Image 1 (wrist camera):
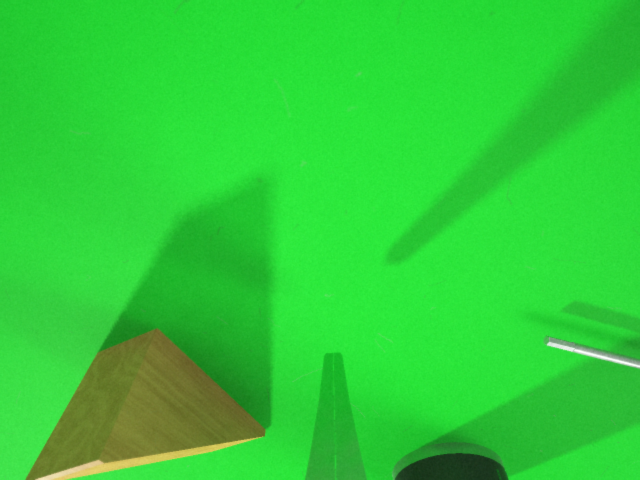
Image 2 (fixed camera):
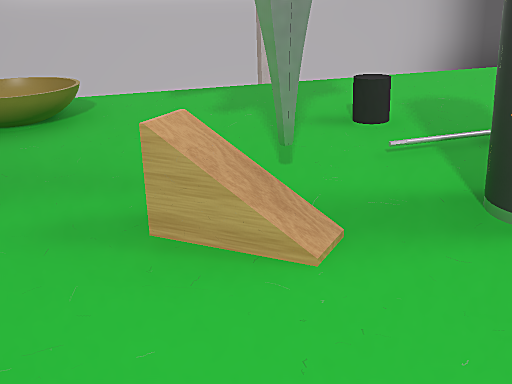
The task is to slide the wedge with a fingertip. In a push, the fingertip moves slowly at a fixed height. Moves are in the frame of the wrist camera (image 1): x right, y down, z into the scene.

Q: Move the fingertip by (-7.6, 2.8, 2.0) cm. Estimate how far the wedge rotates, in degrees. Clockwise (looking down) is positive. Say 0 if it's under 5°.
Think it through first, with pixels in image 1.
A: The push goes from (333, 356) to (116, 419).
In image 1, it goes mostly left.
The center of mass is at (158, 417). Projected to the push's height, it's at (156, 423).
The push's line passes above the center of mass.
Pushing left, above the center of mass, turns it counterclockwise.
Answer: -36

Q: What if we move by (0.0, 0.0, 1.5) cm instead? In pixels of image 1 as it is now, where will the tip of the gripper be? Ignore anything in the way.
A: (331, 344)
